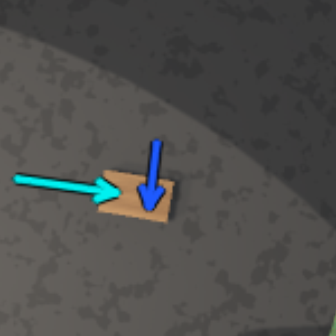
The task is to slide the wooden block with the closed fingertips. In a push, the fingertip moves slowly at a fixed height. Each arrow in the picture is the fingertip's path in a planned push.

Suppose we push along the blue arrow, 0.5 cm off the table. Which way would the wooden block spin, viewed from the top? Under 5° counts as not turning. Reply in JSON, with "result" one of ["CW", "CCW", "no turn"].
{"result": "CW"}

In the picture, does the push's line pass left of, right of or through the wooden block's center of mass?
Right of it
